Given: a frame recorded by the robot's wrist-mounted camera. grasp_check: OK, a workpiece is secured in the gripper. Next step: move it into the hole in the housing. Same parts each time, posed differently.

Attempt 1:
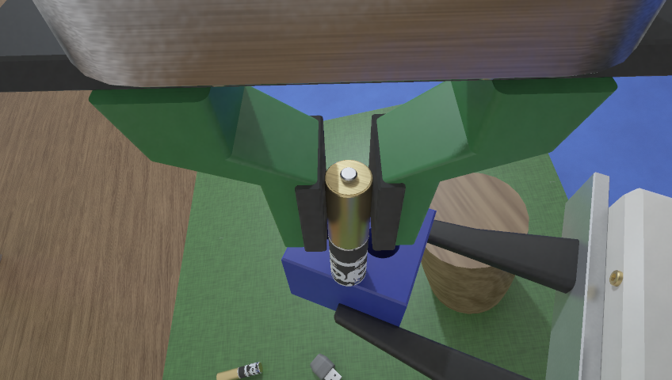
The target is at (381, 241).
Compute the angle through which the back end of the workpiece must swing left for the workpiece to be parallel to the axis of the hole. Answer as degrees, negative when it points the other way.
-1
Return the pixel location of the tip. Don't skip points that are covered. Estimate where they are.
(348, 270)
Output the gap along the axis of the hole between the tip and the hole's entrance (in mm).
0 mm

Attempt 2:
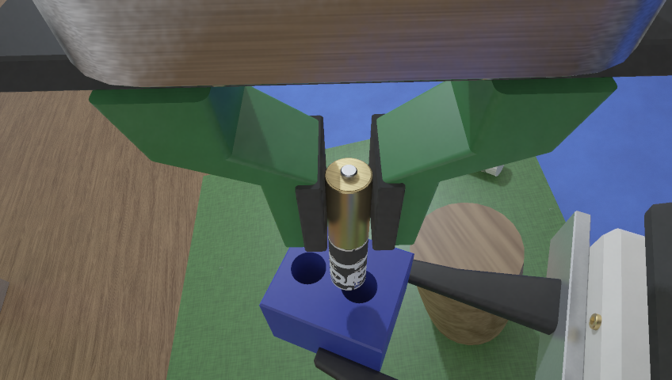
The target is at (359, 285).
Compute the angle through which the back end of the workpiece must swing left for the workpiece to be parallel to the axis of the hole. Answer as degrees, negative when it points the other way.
1
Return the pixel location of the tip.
(348, 274)
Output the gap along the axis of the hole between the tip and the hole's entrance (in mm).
9 mm

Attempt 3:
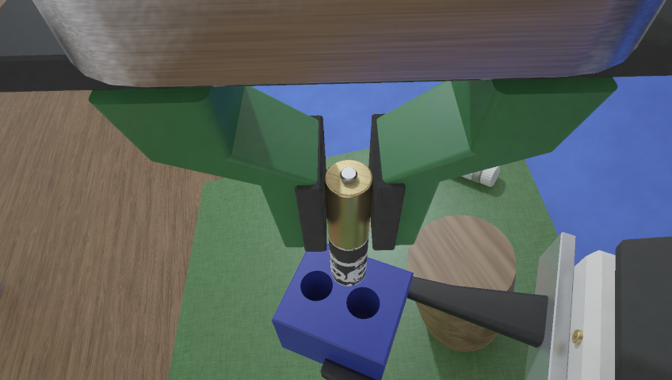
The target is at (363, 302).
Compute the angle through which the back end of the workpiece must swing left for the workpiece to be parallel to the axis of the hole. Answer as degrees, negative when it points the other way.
0
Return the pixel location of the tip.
(348, 270)
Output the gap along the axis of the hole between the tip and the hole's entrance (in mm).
24 mm

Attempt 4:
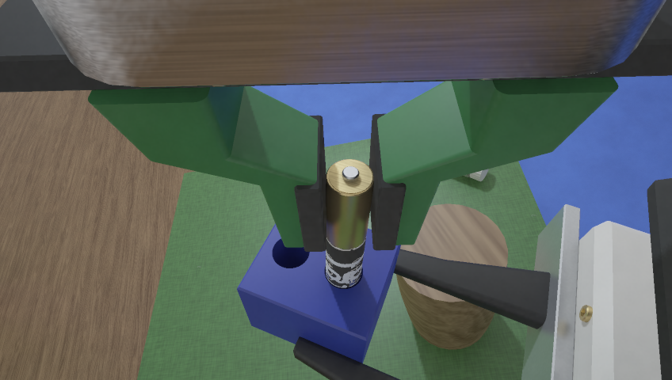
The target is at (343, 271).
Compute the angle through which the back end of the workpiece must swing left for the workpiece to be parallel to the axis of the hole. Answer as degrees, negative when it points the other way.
0
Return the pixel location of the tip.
(343, 271)
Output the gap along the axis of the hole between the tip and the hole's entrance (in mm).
0 mm

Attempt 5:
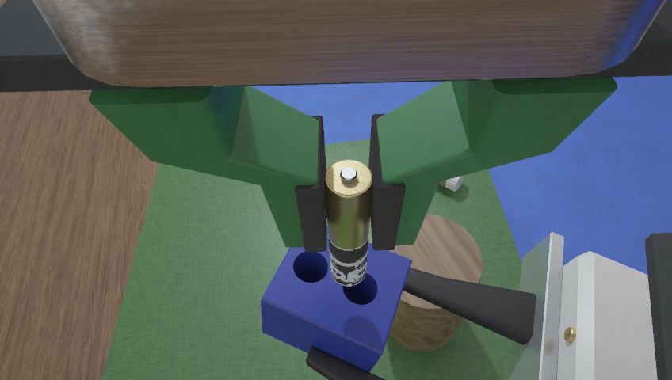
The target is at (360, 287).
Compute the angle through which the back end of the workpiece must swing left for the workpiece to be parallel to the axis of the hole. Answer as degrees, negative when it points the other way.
-8
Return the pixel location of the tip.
(348, 270)
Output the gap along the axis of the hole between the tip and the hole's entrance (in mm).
12 mm

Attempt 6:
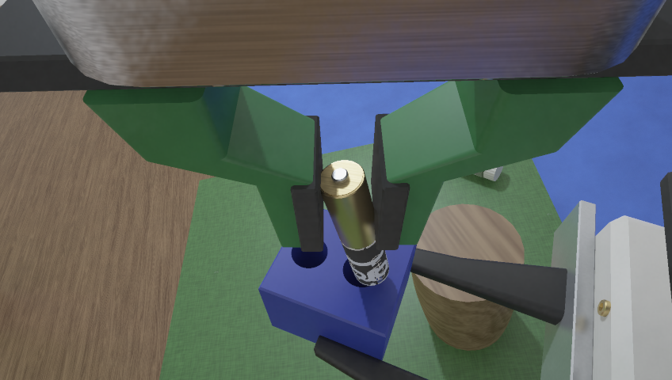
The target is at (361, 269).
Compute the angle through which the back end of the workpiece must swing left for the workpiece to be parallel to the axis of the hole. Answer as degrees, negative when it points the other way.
-11
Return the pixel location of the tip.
(371, 269)
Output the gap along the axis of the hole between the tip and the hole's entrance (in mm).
3 mm
